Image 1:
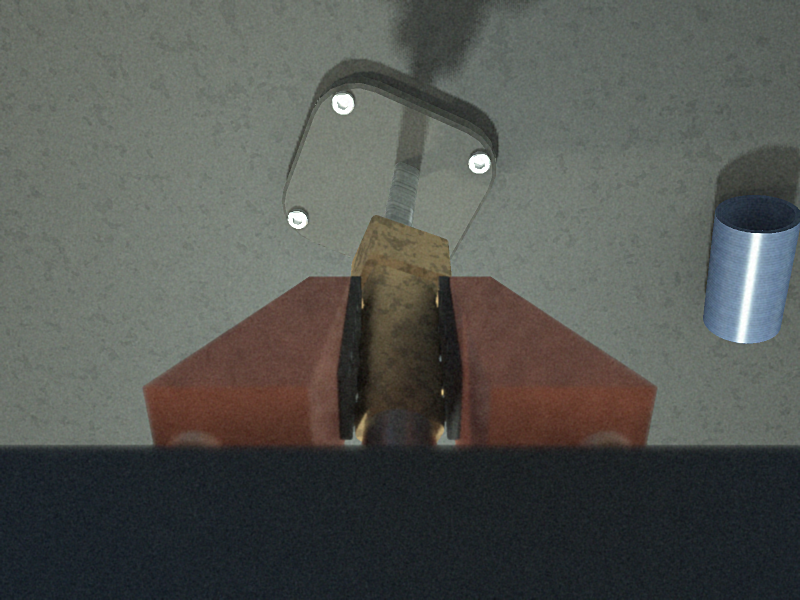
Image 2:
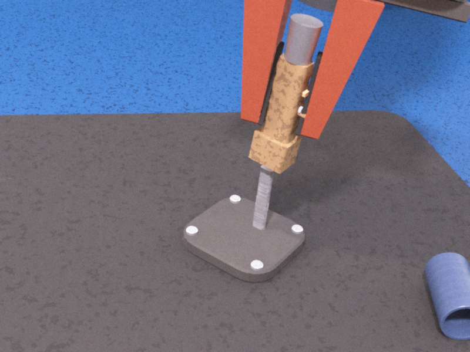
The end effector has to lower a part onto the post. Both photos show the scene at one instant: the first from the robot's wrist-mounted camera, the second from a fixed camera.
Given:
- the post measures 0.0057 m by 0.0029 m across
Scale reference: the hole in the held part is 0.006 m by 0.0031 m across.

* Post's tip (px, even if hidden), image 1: (395, 237)
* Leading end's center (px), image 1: (399, 252)
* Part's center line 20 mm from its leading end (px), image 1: (399, 322)
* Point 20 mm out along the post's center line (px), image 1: (384, 299)
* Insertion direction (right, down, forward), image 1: [0.08, -0.58, 0.81]
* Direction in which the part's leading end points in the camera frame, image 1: [0.00, -0.62, 0.79]
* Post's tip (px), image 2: (267, 168)
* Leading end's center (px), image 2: (271, 160)
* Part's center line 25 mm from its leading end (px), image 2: (285, 104)
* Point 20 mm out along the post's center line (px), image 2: (274, 123)
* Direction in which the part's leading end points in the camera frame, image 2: [-0.17, 0.80, 0.58]
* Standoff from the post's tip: 4.3 mm
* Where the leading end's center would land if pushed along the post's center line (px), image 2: (270, 169)
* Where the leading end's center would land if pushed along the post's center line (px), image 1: (401, 239)
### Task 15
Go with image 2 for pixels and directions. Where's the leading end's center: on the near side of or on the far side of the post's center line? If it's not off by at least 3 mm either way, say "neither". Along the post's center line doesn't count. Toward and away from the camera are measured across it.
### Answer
neither
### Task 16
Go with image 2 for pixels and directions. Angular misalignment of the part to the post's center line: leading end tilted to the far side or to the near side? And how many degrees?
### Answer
2.8° to the far side
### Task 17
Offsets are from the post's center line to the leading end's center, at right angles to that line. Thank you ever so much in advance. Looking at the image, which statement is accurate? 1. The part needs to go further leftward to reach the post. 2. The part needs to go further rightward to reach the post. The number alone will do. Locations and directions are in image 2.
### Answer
1
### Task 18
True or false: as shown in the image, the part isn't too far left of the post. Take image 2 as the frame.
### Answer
True
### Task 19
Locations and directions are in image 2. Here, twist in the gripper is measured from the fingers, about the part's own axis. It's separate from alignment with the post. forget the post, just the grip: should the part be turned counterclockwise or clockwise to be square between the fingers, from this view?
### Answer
counterclockwise
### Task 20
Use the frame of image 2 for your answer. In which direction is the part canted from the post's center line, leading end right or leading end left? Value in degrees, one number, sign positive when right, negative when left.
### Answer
-4.5
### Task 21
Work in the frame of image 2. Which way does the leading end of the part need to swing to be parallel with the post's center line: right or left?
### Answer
Right
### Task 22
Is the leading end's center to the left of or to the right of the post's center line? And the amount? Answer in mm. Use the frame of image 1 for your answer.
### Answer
1.2 mm right
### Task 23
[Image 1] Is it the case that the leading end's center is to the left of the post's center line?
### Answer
No
